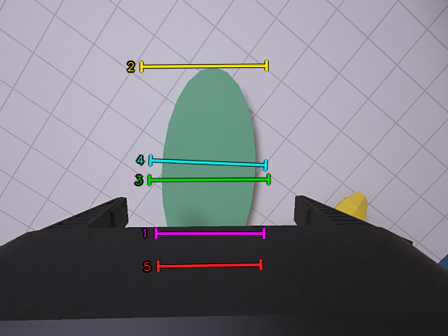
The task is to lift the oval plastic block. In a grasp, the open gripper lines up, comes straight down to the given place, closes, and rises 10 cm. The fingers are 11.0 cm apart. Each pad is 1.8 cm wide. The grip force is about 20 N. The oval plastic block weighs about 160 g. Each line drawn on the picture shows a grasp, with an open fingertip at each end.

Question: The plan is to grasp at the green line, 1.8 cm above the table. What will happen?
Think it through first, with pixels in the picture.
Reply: Open fingertips: [149, 180] and [268, 179]
Way in: clear.
Between the pads: nothing. They close 0.5 cm short of it.
Answer: The fingers miss it, and close on air.
